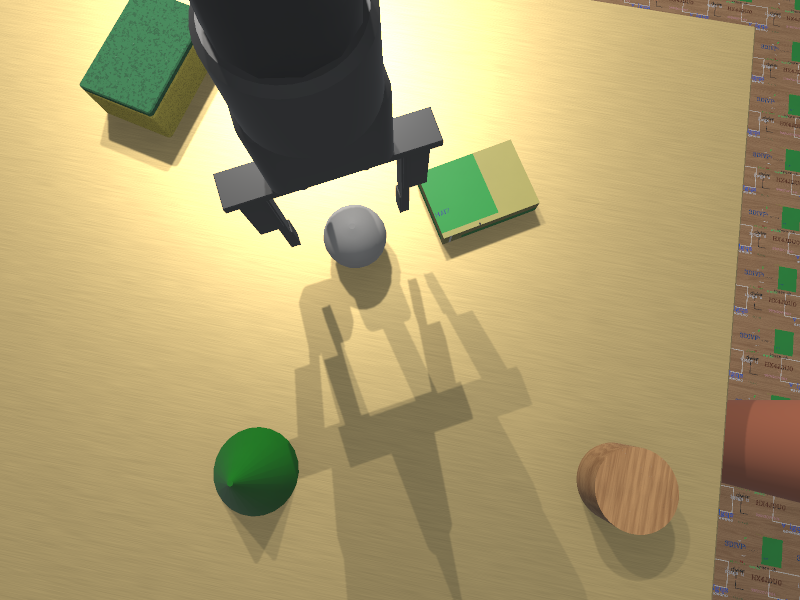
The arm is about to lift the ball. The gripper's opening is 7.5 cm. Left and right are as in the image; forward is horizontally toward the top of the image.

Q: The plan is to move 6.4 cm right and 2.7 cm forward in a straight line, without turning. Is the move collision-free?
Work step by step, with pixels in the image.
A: Path of the gripper's tip: (348, 222) to (436, 187)
Height above the table: 5.4 cm to 5.4 cm
Nothing is in the way.
Answer: Yes
